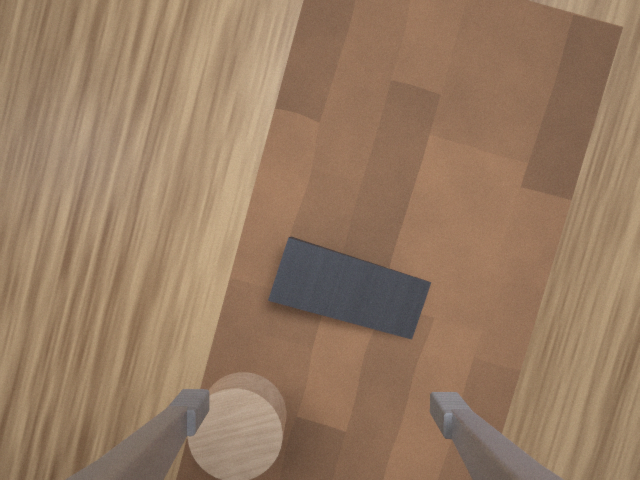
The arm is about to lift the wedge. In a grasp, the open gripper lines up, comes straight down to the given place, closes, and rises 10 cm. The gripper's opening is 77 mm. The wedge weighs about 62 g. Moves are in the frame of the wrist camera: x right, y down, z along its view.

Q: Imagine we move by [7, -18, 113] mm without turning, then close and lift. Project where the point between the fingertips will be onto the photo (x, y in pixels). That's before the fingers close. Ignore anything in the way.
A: [329, 298]

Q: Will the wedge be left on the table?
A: Yes.
